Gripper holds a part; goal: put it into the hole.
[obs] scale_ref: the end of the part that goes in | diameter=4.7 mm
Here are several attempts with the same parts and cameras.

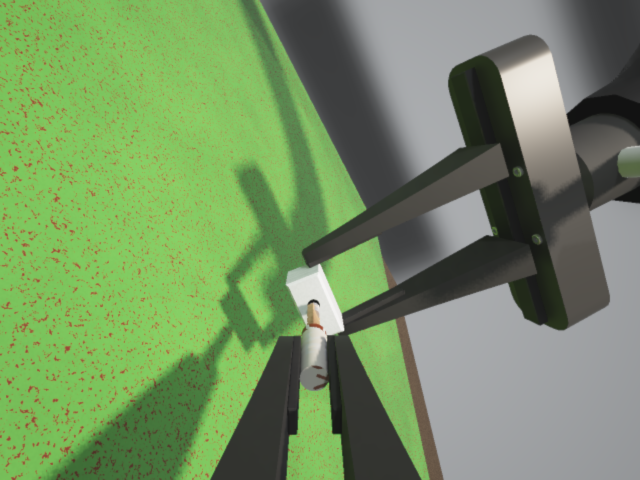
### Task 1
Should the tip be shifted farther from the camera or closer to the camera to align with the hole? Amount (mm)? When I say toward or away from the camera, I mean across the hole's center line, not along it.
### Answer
0.0 mm

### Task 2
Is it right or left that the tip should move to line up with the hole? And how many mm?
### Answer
0.0 mm

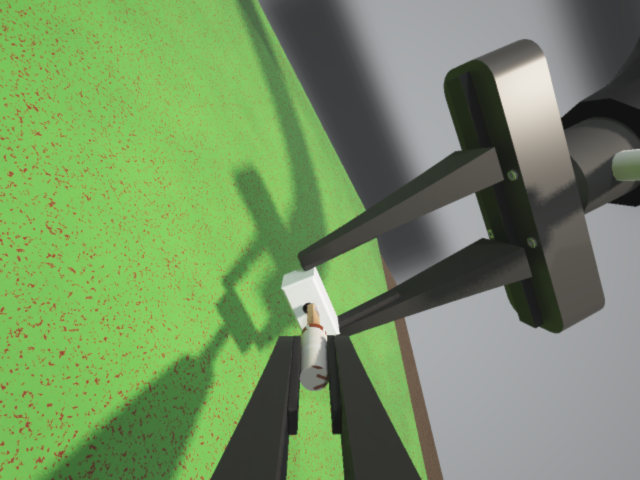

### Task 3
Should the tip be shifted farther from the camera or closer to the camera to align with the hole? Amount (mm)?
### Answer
1.7 mm farther

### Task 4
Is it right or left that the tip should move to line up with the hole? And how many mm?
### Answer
2.0 mm left

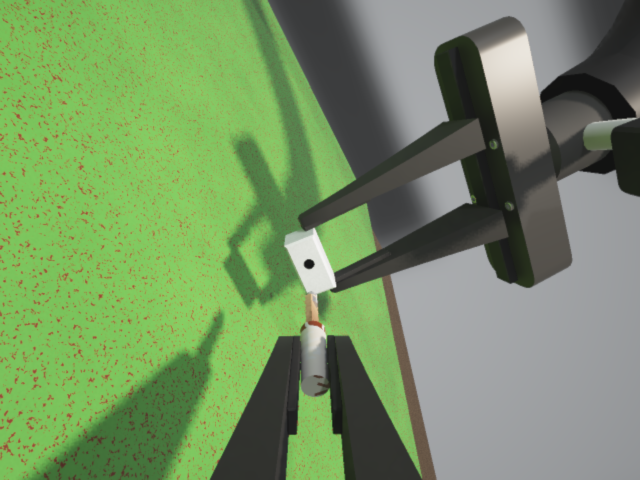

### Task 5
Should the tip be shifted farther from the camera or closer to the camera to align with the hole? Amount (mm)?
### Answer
3.2 mm closer

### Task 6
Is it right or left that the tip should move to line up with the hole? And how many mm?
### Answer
0.3 mm left

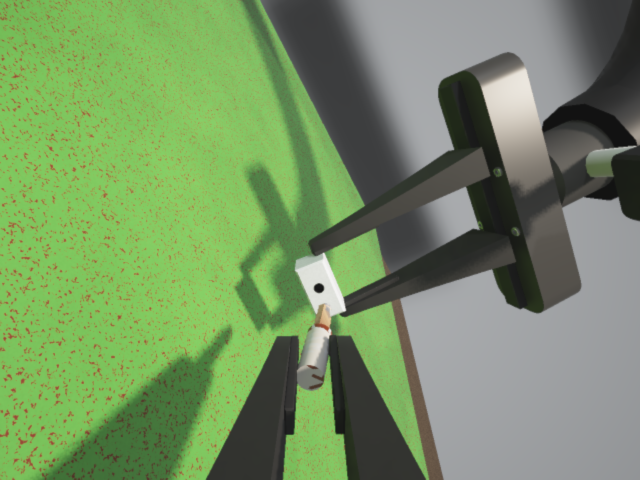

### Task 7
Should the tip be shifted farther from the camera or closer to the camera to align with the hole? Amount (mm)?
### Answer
2.0 mm farther

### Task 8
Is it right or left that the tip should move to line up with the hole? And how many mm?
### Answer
2.6 mm left

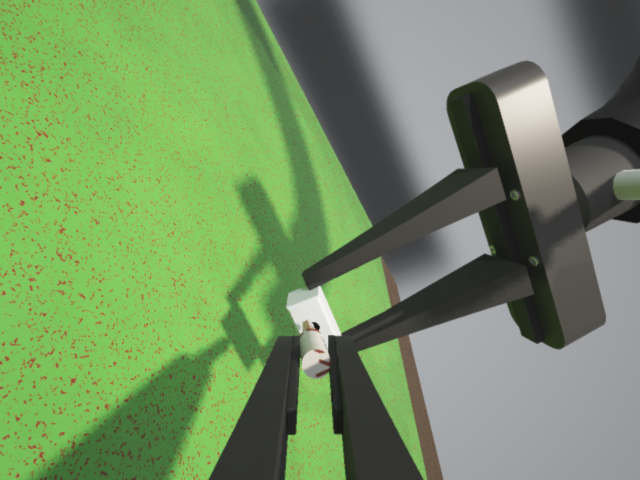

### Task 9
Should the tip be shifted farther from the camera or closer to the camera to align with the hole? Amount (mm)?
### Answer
2.2 mm farther

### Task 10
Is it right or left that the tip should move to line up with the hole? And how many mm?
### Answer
2.5 mm right

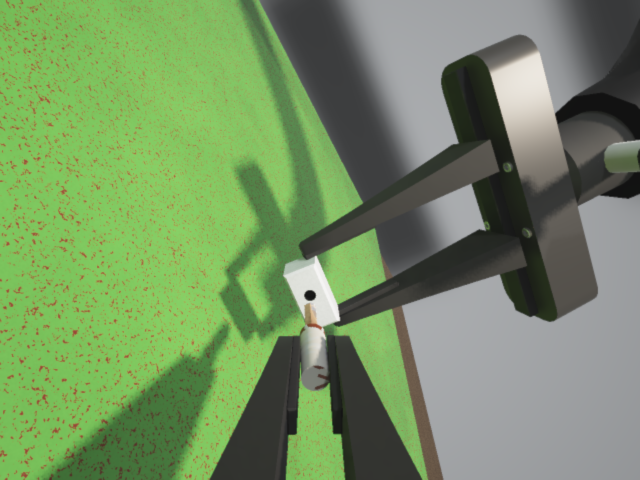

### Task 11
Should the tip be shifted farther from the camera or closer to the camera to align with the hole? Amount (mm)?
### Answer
1.5 mm closer

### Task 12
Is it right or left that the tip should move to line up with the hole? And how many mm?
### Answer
0.0 mm

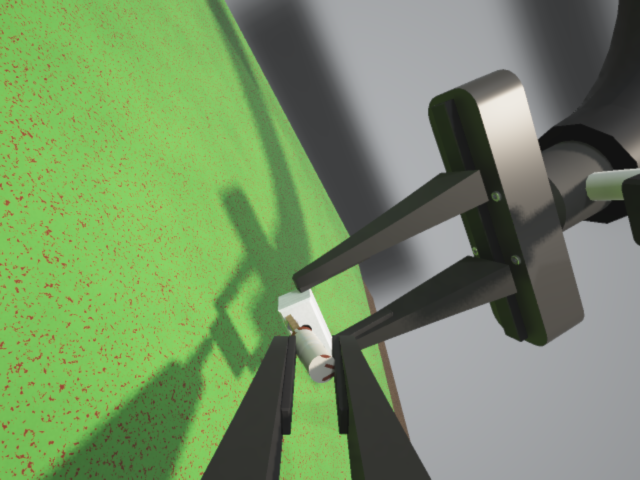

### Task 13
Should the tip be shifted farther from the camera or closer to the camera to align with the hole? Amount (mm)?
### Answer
6.2 mm farther

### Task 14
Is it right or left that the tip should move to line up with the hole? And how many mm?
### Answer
6.8 mm right

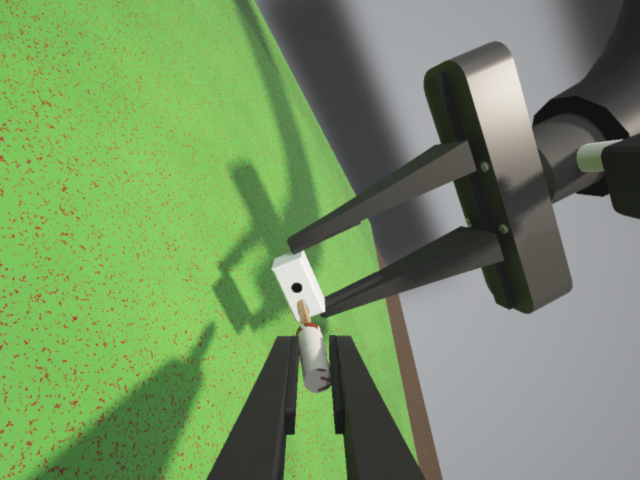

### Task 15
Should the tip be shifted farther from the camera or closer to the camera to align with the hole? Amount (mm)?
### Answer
0.9 mm farther

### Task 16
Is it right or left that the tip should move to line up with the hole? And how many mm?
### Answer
2.8 mm left
